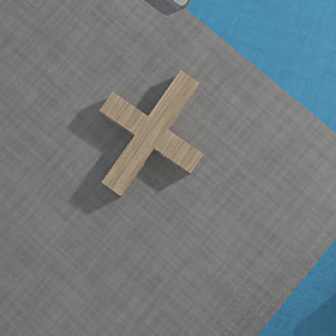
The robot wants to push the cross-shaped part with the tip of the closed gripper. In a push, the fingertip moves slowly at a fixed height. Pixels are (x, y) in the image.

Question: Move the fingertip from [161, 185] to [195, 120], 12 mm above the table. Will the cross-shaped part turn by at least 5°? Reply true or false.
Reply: true
